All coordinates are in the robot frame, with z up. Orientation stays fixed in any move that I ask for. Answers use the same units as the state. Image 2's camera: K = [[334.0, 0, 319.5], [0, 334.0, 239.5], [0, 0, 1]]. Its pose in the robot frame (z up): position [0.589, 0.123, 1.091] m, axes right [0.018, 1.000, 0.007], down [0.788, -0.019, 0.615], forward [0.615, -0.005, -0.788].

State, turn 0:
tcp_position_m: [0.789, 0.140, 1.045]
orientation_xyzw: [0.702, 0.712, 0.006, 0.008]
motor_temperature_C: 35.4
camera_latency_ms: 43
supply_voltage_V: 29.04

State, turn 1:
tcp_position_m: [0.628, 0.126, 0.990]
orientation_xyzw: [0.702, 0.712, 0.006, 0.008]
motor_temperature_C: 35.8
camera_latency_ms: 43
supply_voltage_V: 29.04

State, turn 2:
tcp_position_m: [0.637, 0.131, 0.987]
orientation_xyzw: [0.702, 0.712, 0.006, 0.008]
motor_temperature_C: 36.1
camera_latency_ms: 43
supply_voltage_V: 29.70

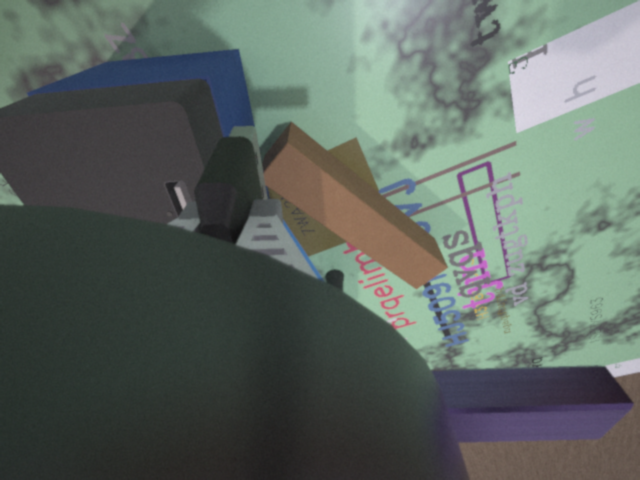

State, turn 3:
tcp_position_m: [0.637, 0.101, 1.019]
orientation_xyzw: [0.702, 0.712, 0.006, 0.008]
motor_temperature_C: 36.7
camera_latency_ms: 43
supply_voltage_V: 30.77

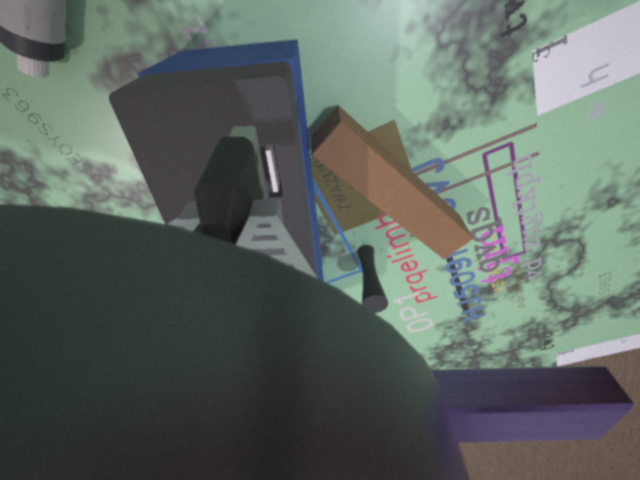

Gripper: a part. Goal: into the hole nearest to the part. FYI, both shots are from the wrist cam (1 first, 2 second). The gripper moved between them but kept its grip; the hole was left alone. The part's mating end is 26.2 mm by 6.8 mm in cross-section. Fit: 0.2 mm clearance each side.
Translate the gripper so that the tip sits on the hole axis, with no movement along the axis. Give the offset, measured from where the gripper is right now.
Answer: [0.025, -0.001, 0.000]
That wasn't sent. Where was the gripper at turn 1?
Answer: [0.628, 0.126, 0.990]
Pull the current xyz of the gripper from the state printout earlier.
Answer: [0.637, 0.101, 1.019]
